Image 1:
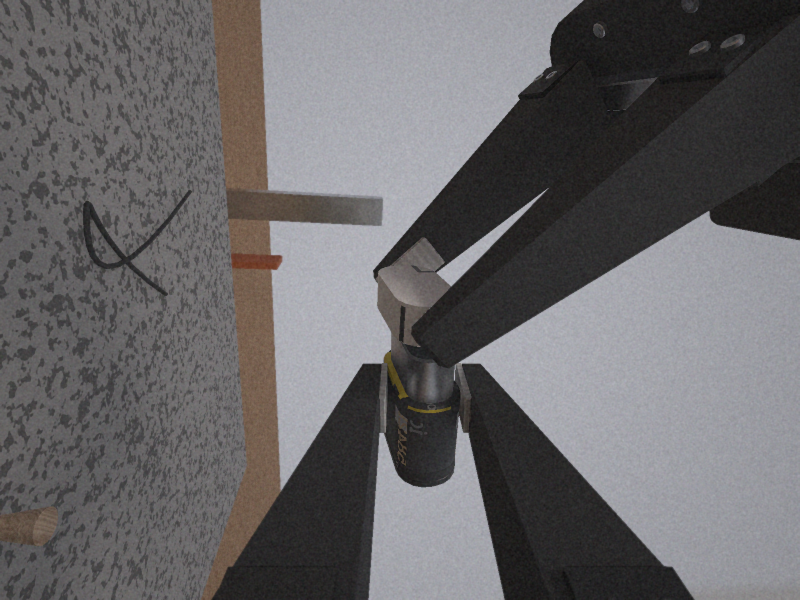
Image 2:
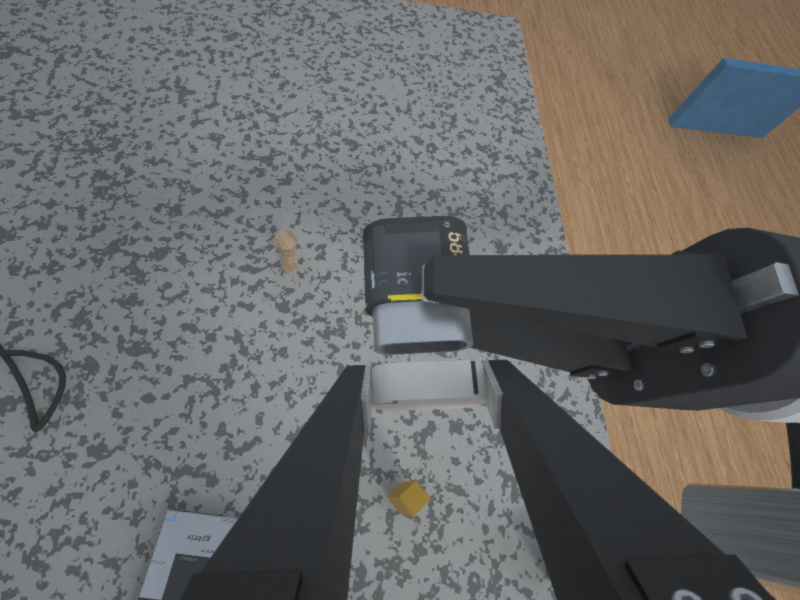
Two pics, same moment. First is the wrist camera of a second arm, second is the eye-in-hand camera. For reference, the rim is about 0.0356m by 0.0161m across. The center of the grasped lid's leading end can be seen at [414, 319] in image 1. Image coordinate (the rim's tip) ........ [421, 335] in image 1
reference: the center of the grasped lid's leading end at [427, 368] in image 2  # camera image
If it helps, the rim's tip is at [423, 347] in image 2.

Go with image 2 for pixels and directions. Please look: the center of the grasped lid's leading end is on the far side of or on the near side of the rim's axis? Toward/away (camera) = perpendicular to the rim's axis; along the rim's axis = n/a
far side

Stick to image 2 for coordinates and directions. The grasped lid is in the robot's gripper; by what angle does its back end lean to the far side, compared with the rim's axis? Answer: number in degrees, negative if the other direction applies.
-2

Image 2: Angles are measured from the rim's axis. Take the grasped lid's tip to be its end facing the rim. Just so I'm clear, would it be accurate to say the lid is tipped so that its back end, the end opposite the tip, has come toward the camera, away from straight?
Yes

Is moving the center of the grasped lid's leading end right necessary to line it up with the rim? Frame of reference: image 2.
no

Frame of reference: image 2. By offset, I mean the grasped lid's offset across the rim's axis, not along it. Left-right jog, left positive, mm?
1 mm

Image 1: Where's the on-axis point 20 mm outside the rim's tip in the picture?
[424, 281]

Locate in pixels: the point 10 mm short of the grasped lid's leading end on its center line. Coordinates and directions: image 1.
[416, 291]

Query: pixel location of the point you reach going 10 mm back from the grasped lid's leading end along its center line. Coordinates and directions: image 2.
[428, 396]

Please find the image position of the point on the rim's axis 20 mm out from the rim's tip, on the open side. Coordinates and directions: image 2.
[427, 404]

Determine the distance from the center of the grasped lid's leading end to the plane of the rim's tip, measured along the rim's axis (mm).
7

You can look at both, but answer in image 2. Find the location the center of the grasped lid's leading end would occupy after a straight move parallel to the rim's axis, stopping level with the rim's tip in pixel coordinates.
[425, 349]

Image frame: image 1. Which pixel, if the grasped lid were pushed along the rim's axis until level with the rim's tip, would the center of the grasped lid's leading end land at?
[413, 338]

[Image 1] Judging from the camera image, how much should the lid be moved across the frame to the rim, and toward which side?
3 mm toward the right

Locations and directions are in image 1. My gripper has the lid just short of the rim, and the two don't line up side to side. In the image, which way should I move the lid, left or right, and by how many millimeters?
Right, 3 mm
